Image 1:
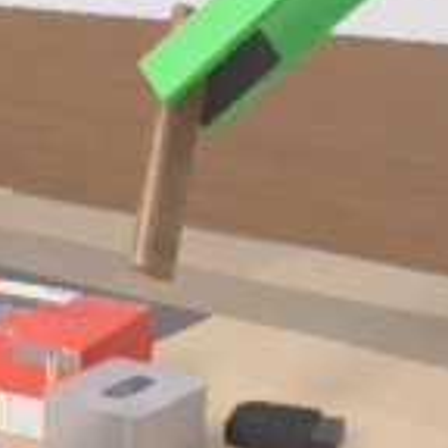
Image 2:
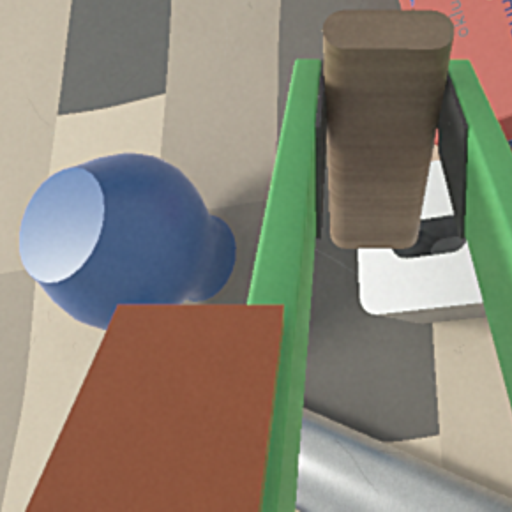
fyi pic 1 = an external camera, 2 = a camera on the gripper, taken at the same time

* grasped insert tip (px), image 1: (151, 273)
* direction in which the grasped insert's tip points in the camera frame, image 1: [-0.19, 0.97, -0.13]
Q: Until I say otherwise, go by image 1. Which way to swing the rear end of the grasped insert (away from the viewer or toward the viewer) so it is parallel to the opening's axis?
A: toward
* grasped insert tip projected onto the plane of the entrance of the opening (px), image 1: (148, 388)
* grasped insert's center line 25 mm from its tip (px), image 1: (163, 197)
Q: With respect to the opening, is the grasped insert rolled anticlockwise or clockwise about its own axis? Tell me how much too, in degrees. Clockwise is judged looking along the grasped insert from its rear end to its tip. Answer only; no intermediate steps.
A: 0°
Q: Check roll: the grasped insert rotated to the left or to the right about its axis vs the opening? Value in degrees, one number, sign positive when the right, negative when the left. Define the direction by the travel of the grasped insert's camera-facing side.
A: 0
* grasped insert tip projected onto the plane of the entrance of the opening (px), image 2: (439, 257)
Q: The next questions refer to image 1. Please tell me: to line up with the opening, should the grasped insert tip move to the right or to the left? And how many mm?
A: 6 mm left
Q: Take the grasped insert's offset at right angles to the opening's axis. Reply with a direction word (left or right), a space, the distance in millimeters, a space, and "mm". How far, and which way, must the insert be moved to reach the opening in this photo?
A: left 6 mm
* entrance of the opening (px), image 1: (128, 387)
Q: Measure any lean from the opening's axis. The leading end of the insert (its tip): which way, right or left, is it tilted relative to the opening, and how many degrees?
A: Left, 8°
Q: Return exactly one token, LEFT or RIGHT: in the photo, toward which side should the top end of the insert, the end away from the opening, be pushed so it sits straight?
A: LEFT
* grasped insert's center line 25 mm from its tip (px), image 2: (377, 189)
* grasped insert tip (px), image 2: (374, 233)
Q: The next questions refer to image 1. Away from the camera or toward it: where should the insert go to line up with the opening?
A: Away from it
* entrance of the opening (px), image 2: (428, 236)
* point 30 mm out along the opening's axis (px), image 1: (130, 299)
